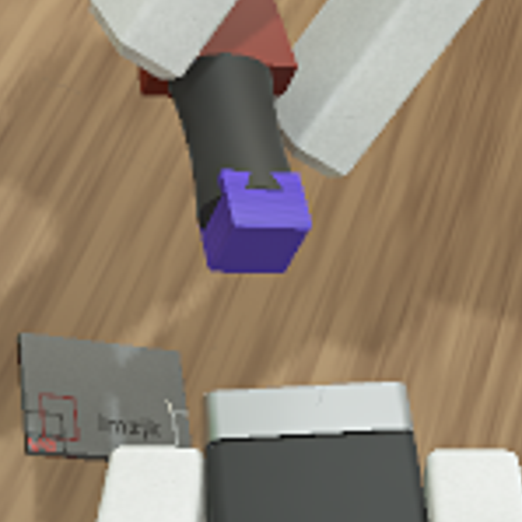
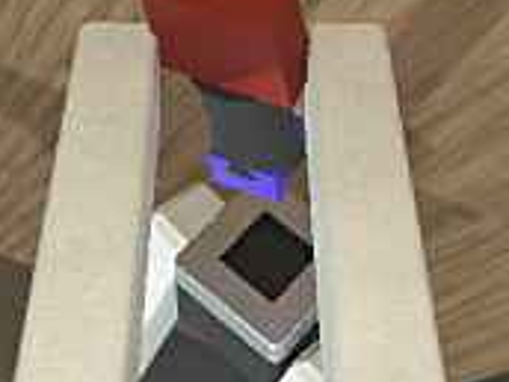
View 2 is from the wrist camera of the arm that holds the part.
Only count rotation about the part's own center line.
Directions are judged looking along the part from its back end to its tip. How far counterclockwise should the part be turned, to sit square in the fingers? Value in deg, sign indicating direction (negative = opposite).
25
